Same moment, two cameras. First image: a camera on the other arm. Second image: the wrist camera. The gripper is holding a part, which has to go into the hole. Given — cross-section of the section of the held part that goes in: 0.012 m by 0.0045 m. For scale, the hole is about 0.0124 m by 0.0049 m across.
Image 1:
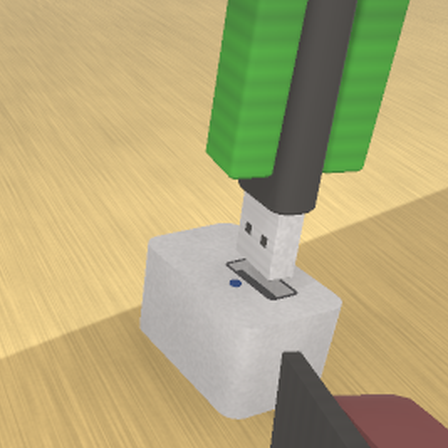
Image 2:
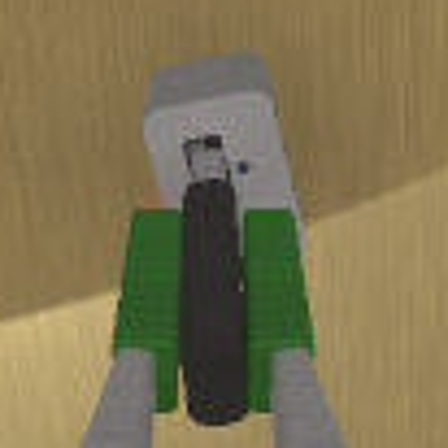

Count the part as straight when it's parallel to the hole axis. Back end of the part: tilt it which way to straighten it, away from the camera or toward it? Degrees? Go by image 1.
Toward the camera, 2.4°
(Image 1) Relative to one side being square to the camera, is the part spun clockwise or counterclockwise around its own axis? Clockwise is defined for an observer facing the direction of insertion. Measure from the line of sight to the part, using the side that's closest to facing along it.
counterclockwise
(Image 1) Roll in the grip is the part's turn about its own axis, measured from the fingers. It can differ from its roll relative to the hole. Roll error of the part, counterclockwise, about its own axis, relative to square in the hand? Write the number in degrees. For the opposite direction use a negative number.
3.6
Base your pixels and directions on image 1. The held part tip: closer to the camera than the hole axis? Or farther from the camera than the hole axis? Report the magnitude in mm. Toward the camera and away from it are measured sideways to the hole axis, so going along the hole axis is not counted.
closer, 0.1 mm
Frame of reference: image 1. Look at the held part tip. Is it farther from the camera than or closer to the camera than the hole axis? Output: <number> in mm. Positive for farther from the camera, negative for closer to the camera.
-0.1
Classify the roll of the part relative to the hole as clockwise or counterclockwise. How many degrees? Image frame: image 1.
clockwise, 9.2°
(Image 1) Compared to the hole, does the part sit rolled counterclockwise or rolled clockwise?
clockwise
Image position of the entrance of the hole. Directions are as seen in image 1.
[260, 278]
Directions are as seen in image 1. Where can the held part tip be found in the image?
[263, 264]
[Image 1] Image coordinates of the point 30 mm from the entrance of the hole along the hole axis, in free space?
[296, 103]
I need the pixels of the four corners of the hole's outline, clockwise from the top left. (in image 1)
[227, 264], [250, 259], [295, 292], [271, 298]
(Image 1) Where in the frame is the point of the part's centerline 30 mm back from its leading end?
[294, 81]
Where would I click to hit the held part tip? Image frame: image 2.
[211, 181]
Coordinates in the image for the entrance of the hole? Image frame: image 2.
[210, 173]
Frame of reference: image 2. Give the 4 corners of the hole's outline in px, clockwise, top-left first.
[186, 143], [216, 137], [234, 203], [204, 208]
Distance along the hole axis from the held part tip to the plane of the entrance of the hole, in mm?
2.8 mm
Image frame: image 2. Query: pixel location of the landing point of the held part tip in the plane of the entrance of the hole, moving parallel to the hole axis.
[211, 173]
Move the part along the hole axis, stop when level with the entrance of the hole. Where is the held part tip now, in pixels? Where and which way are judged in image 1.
[260, 278]
